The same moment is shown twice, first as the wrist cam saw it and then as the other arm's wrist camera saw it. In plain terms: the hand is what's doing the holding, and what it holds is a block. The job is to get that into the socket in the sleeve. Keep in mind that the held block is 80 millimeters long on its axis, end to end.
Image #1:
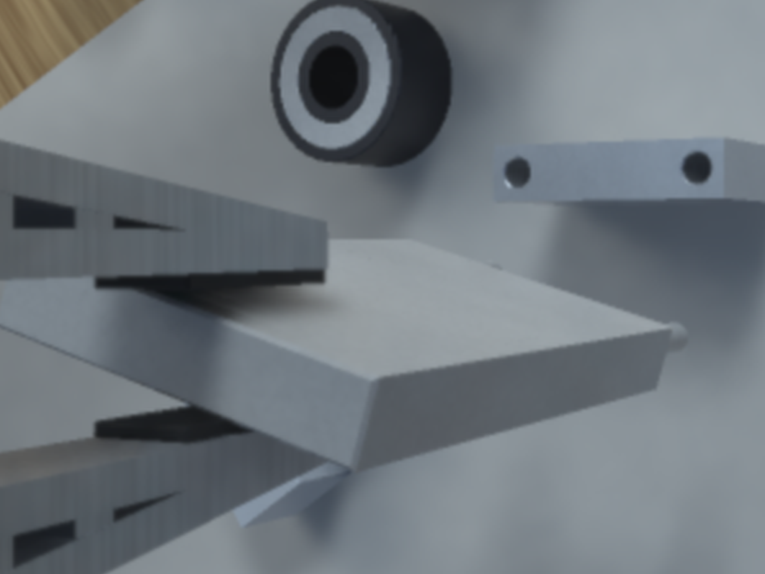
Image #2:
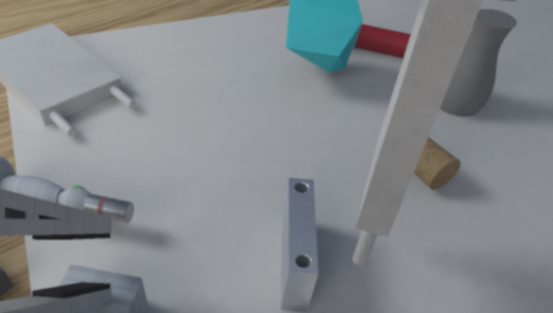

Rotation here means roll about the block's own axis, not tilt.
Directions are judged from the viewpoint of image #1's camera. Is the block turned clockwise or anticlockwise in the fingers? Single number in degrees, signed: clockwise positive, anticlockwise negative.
16
